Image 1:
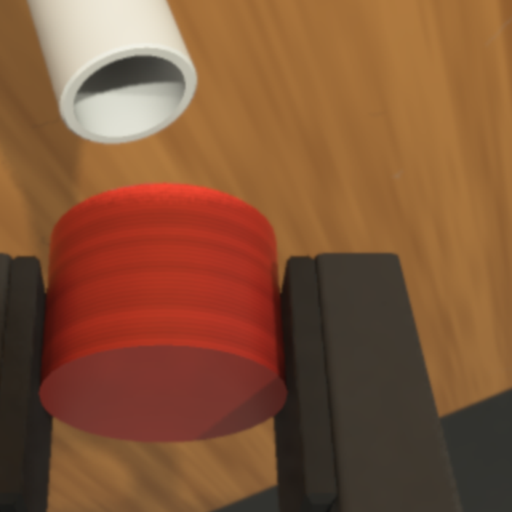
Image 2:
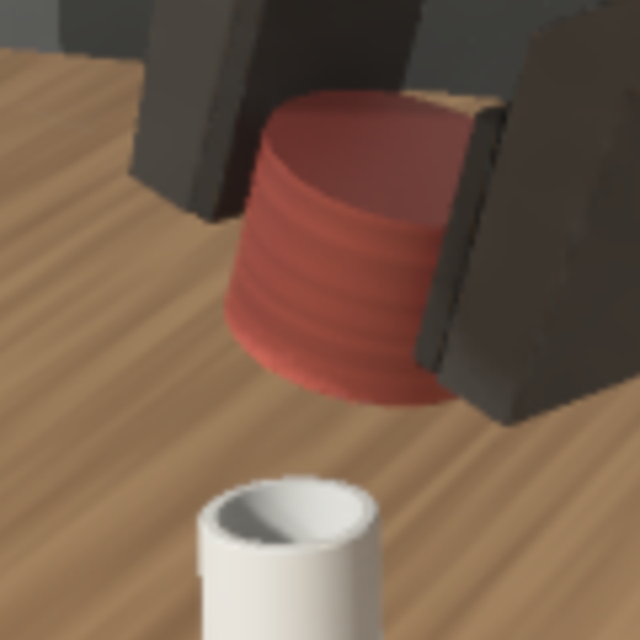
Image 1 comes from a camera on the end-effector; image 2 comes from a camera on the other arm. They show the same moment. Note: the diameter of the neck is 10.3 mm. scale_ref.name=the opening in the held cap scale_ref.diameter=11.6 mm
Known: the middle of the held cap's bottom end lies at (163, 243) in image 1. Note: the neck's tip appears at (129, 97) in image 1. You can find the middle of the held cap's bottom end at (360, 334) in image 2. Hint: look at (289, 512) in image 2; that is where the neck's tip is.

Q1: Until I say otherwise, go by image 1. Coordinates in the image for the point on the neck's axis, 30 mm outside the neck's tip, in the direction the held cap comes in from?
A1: (266, 482)
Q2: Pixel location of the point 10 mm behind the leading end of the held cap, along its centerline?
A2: (163, 372)
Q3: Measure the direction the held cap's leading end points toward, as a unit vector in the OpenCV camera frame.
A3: [0.00, -0.82, 0.57]
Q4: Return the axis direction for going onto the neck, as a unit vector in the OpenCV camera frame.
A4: [-0.27, -0.75, 0.60]
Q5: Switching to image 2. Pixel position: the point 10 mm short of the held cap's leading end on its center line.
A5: (398, 184)
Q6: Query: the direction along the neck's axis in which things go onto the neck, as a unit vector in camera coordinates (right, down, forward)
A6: [0.00, 0.98, 0.21]
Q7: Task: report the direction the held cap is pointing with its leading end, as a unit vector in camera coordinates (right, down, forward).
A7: [-0.26, 0.91, 0.32]
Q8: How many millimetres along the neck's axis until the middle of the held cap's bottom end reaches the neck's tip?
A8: 9.0 mm
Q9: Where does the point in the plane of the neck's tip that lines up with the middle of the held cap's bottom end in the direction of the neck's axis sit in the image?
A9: (363, 479)
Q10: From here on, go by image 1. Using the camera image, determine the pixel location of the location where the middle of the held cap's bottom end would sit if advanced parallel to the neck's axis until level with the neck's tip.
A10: (131, 150)
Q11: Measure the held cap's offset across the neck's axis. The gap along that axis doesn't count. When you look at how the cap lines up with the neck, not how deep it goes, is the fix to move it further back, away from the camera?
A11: No
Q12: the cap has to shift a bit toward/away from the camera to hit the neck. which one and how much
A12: toward, 5.9 mm
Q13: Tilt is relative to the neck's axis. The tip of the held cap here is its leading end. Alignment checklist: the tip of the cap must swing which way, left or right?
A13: left
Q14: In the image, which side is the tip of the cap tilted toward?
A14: Right
